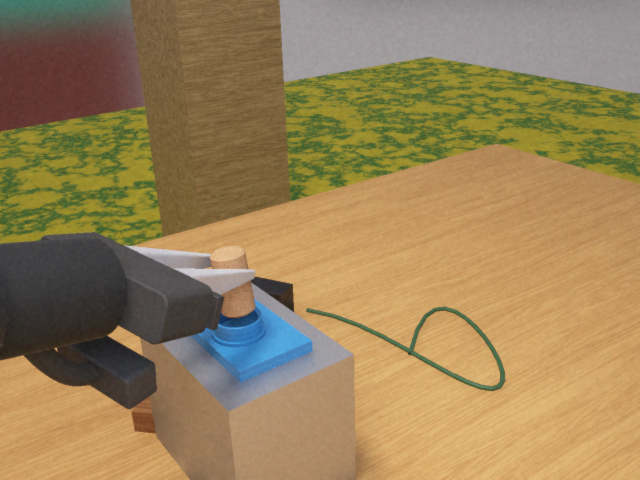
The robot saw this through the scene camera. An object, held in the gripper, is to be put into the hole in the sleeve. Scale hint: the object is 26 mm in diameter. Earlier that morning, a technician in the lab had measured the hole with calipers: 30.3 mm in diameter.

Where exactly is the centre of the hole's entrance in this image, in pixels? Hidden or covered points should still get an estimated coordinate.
(237, 315)

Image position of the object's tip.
(238, 311)

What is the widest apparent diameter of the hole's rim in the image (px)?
40 px

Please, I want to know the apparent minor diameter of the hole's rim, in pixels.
20 px

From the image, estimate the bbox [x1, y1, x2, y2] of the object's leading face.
[224, 304, 253, 318]

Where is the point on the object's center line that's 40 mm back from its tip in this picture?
(229, 262)

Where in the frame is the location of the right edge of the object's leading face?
(253, 308)

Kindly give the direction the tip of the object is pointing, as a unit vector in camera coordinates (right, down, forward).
[0.14, 0.93, 0.35]

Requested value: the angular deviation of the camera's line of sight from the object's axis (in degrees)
65°

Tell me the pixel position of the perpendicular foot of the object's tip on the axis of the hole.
(237, 311)

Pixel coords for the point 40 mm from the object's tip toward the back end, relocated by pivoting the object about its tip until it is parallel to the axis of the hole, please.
(234, 263)

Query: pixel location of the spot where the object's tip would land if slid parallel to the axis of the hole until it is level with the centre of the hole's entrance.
(239, 315)

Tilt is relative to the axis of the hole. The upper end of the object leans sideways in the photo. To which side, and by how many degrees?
Left, 5°

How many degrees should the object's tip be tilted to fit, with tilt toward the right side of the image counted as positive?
-5°

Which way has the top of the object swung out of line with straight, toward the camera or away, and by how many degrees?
Away from the camera, 5°

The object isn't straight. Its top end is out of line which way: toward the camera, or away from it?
away
